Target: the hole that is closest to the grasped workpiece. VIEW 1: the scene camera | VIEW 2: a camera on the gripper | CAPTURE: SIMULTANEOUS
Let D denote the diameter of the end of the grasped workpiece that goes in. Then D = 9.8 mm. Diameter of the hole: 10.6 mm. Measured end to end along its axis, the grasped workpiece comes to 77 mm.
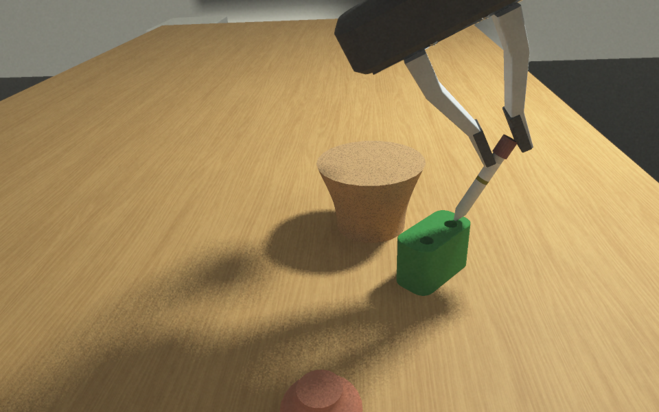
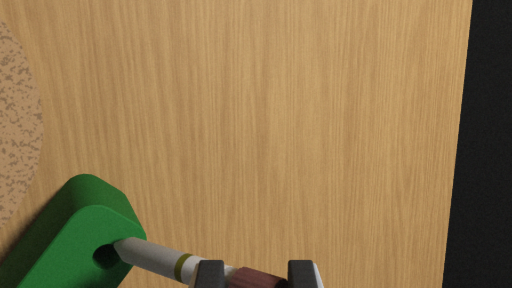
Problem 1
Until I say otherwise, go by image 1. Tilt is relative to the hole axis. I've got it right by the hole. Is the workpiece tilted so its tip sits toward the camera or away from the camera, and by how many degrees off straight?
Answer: Tip toward the camera, 11°
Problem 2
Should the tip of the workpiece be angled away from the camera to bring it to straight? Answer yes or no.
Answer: yes
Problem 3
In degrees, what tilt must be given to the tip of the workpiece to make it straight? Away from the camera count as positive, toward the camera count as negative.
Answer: +11°
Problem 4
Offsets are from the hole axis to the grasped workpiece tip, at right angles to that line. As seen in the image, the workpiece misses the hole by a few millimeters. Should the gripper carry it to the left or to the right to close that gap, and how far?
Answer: To the left, 3.1 mm
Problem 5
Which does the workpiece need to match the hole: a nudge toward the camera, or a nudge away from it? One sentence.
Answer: It needs a nudge toward the camera.
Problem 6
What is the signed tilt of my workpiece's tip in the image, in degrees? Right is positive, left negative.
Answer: -27°
